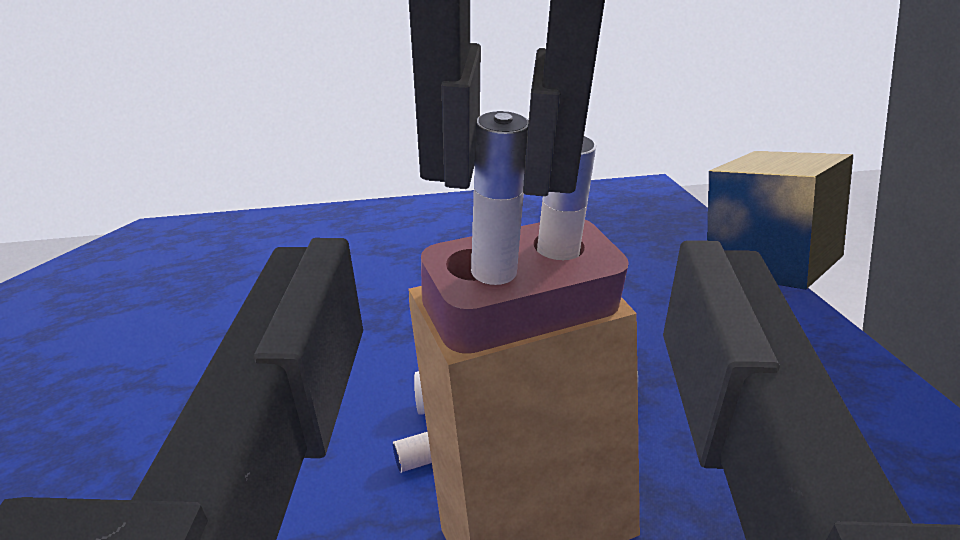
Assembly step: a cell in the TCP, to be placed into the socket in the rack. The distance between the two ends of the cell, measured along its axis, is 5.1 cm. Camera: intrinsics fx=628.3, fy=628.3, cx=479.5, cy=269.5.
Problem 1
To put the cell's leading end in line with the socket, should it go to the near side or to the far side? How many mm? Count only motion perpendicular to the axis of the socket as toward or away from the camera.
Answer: Far side, 4.8 mm
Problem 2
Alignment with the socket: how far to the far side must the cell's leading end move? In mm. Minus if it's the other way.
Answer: 4.8
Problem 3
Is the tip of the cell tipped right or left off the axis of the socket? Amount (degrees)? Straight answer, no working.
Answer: 0 degrees
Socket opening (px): [472, 264]
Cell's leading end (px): [494, 271]
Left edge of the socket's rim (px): [446, 262]
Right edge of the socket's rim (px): [499, 265]
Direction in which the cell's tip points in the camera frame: [-0.03, 0.80, 0.60]
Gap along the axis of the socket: 1.1 mm
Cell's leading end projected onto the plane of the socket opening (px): [493, 274]
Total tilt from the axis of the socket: 0 degrees
